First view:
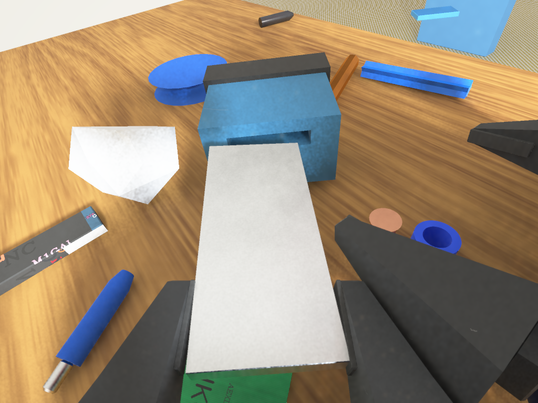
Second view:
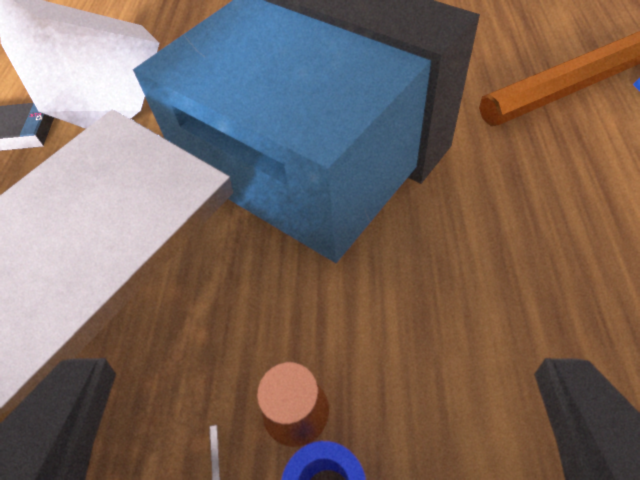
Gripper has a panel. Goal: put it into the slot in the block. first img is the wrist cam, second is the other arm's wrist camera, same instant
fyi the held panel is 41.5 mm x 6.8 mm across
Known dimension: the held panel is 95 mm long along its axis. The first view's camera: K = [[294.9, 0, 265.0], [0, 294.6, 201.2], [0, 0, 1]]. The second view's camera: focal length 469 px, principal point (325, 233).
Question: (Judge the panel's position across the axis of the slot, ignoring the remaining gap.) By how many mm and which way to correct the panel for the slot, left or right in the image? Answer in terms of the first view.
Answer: 7.5 mm right
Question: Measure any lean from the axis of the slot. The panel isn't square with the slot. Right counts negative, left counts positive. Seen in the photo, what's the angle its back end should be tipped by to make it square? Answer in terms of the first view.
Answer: 2.8°
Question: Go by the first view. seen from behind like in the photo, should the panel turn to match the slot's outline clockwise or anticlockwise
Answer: anticlockwise
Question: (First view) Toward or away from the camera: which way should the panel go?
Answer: Away from the camera
